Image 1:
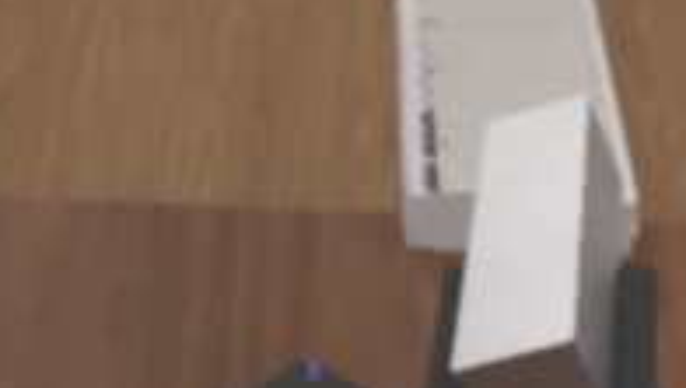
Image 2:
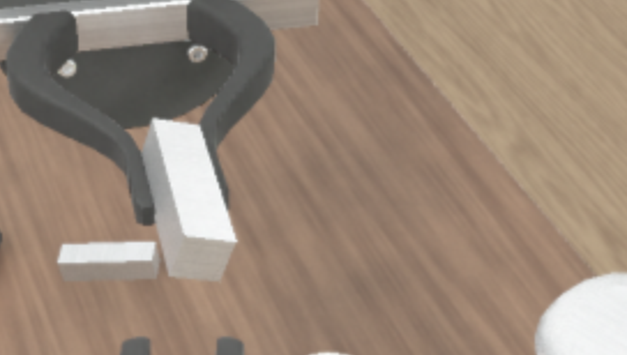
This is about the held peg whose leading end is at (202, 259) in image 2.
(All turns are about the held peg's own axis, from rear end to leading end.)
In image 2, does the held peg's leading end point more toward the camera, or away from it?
Toward

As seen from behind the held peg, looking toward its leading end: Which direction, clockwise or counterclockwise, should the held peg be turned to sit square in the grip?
Clockwise

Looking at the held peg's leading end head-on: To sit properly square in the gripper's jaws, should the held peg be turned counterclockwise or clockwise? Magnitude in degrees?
19 degrees counterclockwise

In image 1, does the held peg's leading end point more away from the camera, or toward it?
Away
